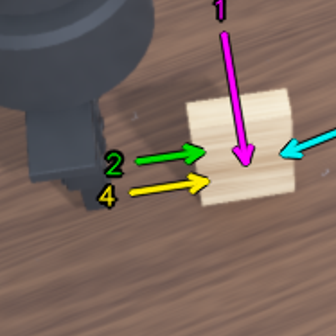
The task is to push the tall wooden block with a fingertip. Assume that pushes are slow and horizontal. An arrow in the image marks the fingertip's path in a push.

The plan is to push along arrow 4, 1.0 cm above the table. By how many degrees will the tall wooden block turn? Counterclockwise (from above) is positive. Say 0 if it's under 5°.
0
